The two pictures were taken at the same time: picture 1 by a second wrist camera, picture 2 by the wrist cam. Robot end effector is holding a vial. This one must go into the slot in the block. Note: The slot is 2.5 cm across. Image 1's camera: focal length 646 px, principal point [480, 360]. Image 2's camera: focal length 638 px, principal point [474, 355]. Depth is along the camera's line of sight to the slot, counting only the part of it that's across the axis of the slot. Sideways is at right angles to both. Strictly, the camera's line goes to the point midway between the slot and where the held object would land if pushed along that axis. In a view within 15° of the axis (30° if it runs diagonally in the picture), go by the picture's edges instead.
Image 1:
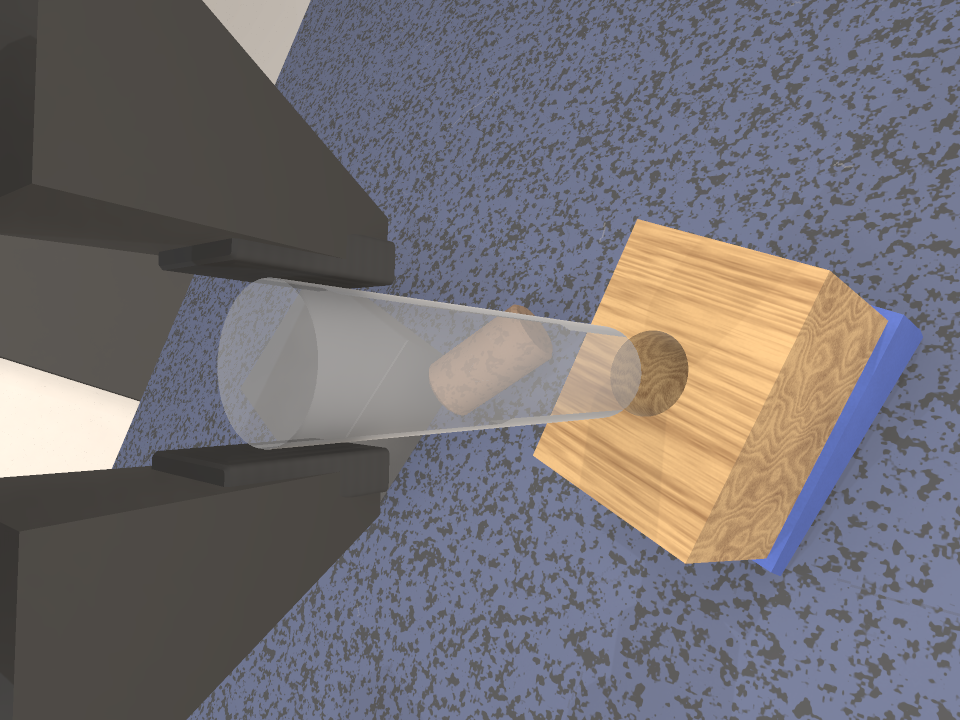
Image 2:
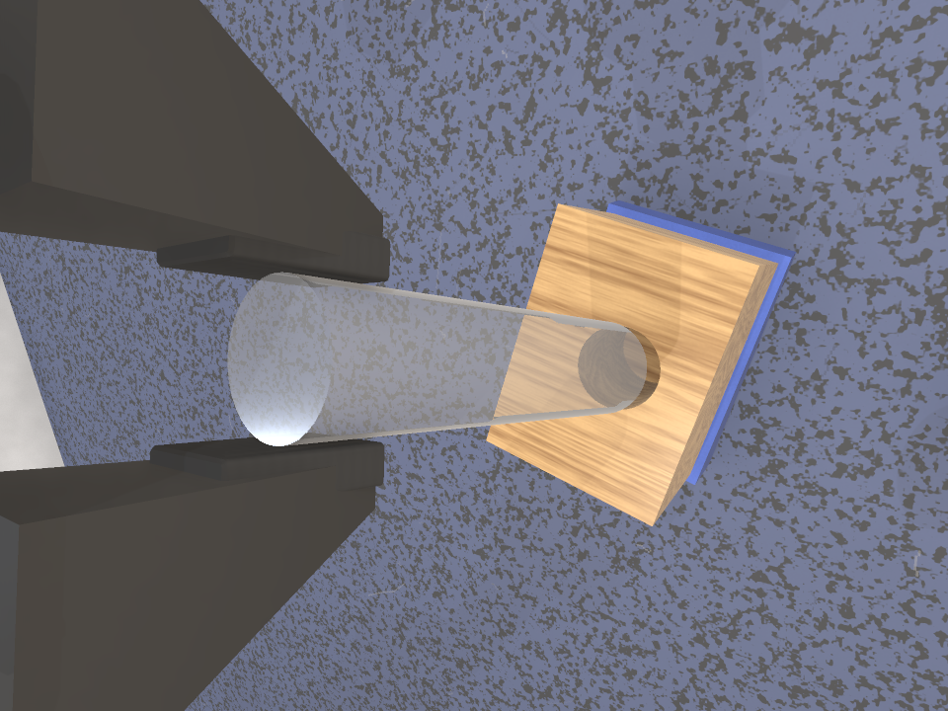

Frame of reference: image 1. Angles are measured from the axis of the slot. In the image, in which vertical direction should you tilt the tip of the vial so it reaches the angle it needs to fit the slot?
Down
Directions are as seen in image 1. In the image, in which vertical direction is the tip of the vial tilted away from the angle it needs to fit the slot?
Up
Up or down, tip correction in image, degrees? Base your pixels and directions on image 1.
Down 7°
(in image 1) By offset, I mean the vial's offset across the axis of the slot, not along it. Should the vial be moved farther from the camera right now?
No
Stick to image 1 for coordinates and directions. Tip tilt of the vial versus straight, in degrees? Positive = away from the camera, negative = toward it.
+10°
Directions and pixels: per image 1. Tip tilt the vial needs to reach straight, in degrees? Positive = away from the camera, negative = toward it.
-10°
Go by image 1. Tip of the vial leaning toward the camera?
No
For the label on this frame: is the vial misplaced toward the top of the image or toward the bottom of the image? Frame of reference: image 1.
Bottom
